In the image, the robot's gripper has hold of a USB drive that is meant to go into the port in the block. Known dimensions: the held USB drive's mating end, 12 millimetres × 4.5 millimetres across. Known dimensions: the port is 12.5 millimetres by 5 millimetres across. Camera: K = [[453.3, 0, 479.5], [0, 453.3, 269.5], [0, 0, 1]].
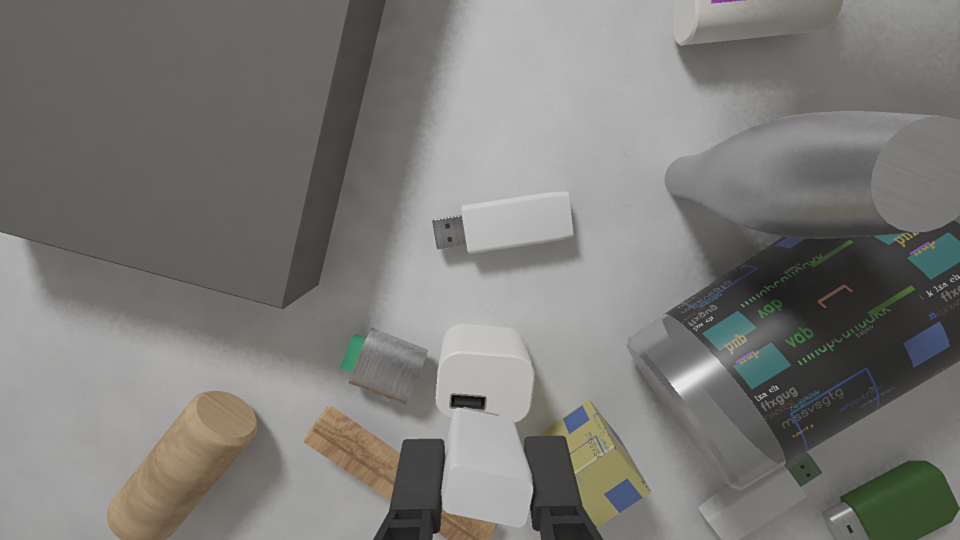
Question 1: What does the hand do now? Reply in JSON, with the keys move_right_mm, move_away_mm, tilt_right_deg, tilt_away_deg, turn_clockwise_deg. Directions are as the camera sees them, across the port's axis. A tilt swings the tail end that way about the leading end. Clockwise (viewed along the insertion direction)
{"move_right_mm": -4.1, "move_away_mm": 4.0, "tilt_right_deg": -1, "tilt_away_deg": 12, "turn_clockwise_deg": -8}
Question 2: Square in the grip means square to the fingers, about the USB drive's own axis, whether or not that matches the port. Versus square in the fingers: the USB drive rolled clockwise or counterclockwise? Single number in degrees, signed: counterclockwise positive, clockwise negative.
-14
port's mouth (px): [467, 402]
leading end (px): [480, 417]
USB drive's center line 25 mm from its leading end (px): [482, 445]
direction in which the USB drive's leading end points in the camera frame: [-0.03, 0.02, 1.00]
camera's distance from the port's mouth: 17.3 cm
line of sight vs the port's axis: 27 degrees
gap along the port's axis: 18 mm
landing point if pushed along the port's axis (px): [479, 391]
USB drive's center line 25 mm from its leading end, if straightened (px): [482, 464]
